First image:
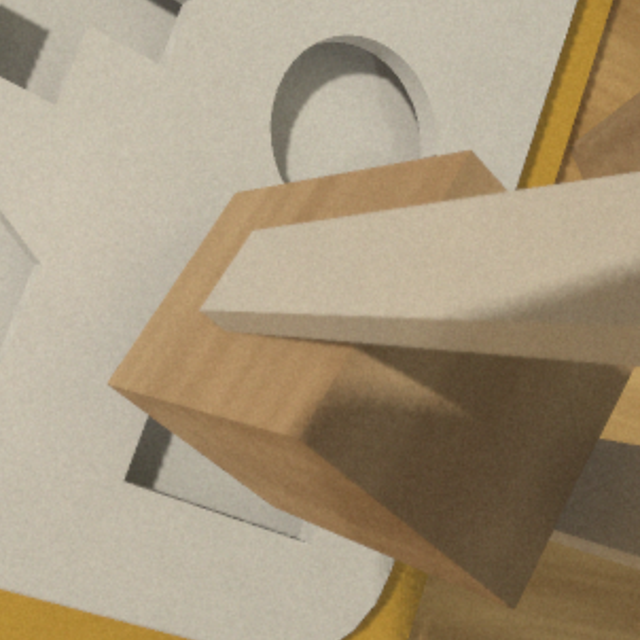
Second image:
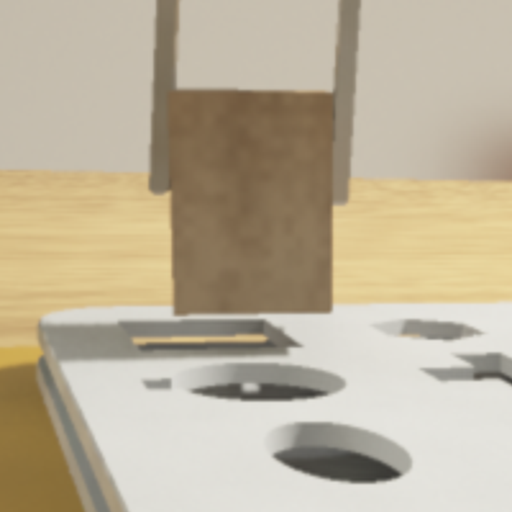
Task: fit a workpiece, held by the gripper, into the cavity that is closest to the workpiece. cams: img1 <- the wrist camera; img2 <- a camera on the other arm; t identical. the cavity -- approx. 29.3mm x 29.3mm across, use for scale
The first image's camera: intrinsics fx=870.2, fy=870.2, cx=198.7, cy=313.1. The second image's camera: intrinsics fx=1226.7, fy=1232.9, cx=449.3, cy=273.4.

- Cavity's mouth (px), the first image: (260, 408)
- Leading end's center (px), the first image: (254, 352)
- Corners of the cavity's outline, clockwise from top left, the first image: (205, 262), (379, 344), (311, 544), (123, 481)
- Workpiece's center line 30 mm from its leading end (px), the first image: (424, 376)
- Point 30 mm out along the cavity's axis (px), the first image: (402, 444)
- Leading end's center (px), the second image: (254, 300)
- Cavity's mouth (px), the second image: (207, 333)
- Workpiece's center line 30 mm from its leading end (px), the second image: (251, 137)
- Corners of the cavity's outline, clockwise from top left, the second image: (116, 320), (264, 318), (304, 346), (140, 350)
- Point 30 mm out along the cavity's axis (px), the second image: (212, 173)
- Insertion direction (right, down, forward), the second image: [-0.06, 0.99, 0.13]
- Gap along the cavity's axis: 7.2 mm
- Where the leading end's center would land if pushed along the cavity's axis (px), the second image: (252, 338)
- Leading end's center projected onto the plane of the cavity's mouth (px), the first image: (228, 349)

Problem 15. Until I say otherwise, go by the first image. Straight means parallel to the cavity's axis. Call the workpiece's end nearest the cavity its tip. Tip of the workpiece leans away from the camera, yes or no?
No

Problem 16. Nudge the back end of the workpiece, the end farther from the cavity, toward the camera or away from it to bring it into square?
Toward the camera

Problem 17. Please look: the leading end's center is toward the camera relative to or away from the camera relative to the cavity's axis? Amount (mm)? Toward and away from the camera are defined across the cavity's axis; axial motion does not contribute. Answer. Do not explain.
Toward, 6.2 mm

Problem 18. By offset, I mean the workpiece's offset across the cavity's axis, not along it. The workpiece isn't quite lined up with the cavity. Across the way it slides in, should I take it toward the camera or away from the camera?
away

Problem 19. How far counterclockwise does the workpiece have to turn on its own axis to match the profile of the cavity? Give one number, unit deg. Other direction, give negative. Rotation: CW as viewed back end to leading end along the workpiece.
14

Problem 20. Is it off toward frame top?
Yes
